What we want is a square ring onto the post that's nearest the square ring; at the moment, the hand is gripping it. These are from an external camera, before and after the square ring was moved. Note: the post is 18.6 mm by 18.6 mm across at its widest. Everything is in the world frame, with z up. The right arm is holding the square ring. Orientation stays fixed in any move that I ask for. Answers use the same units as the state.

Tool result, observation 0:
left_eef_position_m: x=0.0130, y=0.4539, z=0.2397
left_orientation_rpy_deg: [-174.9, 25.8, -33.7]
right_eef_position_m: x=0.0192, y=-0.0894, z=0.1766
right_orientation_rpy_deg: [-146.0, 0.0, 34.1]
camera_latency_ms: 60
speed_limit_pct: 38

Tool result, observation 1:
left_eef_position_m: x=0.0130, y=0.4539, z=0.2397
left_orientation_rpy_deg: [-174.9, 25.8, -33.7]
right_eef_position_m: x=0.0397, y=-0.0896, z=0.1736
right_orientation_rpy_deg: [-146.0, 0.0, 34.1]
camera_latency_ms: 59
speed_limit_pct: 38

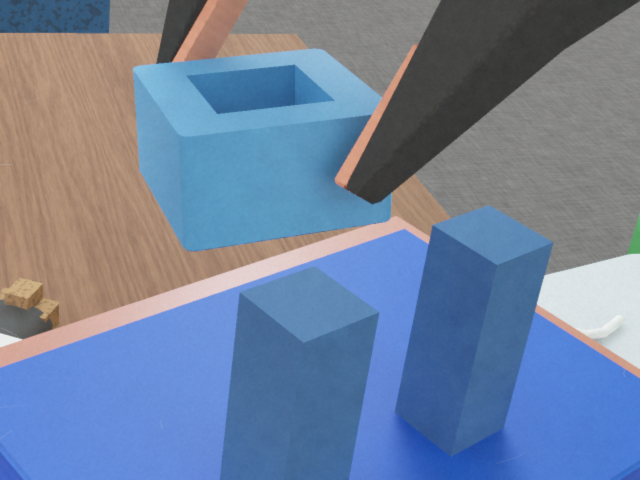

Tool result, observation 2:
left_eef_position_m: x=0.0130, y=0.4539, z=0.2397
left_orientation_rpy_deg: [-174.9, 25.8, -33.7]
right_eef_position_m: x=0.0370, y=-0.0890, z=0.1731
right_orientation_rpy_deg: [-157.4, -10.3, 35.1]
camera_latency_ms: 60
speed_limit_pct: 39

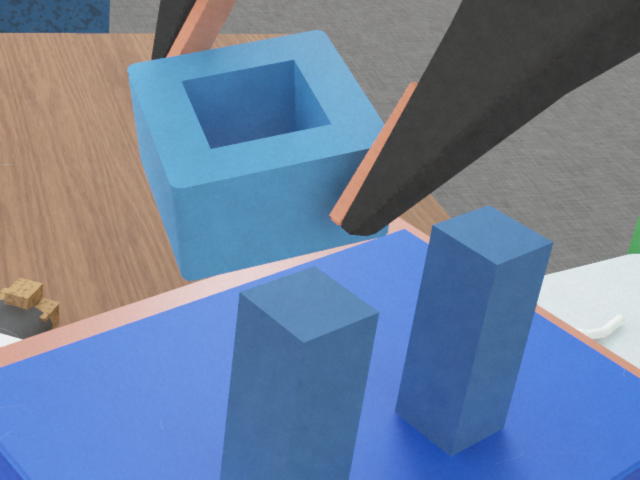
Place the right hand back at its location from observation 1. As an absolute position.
x=0.0397, y=-0.0896, z=0.1736
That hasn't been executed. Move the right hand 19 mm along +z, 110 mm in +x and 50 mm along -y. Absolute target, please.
x=0.1470, y=-0.1390, z=0.1921
